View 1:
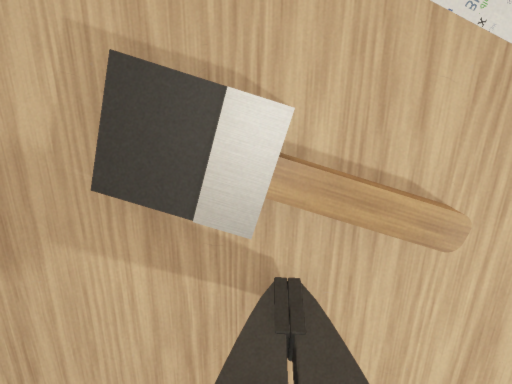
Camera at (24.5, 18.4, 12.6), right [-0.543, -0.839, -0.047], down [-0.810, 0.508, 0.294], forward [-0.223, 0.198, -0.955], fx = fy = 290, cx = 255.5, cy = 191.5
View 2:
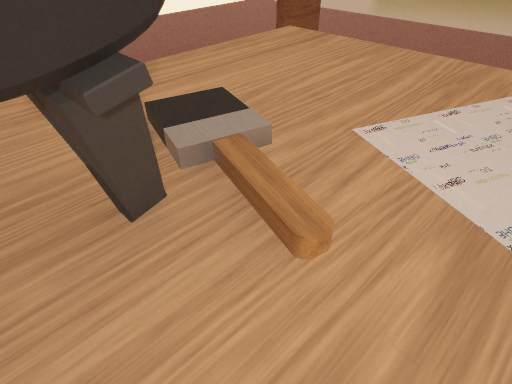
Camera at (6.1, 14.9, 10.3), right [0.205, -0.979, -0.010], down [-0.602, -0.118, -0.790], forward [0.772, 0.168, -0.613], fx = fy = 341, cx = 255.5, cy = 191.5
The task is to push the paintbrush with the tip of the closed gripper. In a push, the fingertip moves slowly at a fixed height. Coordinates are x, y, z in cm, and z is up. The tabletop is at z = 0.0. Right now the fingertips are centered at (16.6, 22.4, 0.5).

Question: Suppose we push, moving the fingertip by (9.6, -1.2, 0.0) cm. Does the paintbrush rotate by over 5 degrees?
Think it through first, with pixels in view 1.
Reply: The push goes from (286, 291) to (186, 103).
In view 1, it goes mostly up.
The center of mass is at (250, 167).
The push's line passes left of the center of mass.
Pushing up, left of the center of mass, turns it clockwise.
Answer: Yes

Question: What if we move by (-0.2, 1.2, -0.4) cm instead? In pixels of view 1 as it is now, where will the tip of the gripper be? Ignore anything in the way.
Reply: (268, 299)
